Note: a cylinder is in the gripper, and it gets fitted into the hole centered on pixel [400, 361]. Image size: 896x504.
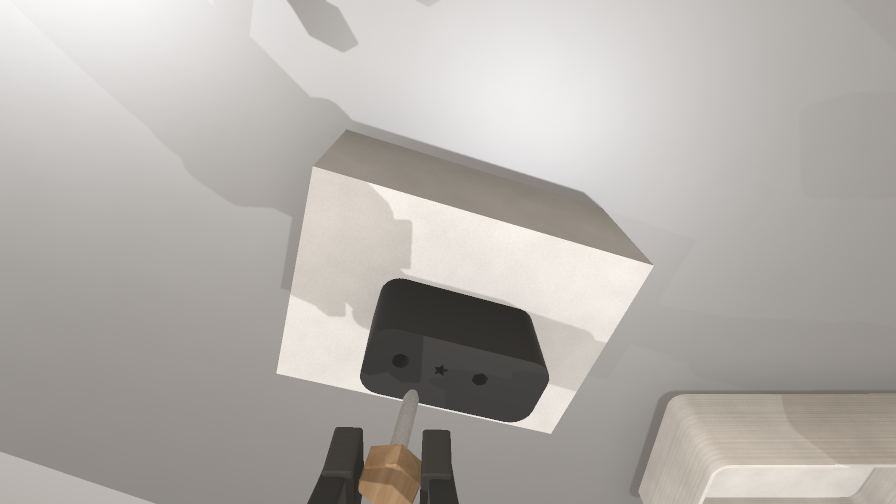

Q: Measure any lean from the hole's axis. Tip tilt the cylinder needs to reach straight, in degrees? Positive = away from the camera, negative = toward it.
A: -5°
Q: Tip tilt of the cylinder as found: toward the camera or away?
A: As found, the tip is tilted 5° away from the camera.
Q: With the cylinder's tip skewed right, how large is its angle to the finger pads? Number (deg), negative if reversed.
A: 7
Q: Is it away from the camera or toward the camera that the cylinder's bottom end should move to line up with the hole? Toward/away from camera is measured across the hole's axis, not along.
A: toward
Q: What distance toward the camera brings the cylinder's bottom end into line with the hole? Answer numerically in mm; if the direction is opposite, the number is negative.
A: 7
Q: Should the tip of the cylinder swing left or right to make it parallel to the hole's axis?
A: left
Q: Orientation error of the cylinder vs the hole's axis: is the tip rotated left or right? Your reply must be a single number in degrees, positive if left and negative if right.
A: -7
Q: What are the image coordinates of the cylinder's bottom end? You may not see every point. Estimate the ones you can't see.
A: (412, 393)
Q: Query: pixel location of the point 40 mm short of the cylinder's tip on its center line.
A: (388, 486)
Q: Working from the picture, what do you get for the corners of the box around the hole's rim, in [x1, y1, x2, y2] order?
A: [391, 354, 409, 367]
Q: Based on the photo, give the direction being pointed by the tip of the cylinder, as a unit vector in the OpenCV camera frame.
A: [0.11, -0.37, 0.92]
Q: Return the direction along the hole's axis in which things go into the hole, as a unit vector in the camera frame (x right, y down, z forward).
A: [-0.01, -0.47, 0.88]
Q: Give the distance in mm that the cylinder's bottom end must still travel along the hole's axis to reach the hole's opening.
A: 9 mm
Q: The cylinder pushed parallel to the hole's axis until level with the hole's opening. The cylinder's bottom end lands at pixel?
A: (414, 375)
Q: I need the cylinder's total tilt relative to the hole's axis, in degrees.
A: 9 degrees
